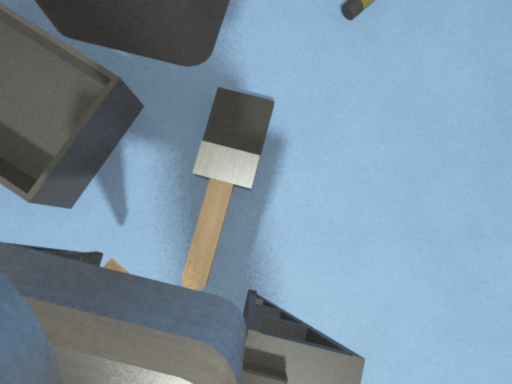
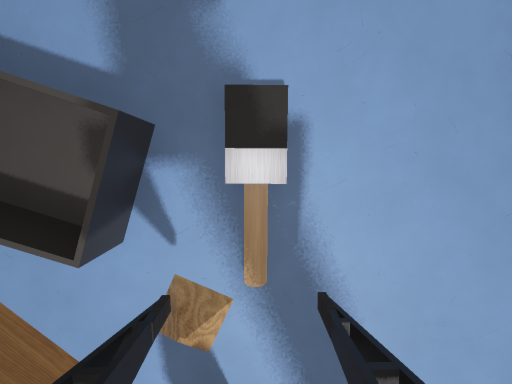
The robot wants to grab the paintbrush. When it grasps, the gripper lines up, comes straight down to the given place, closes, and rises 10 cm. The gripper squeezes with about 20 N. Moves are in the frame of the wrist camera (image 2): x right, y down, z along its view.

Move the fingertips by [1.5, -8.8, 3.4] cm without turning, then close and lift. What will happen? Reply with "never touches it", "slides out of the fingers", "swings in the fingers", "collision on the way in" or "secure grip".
secure grip

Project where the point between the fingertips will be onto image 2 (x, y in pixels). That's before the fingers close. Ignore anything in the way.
[266, 168]

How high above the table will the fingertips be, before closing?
0.4 cm

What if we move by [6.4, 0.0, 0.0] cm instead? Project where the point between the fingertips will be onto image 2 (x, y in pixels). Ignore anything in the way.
[345, 301]

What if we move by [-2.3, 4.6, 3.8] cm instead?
[217, 337]

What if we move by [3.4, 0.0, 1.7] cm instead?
[293, 290]

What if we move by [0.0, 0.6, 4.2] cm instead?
[246, 286]
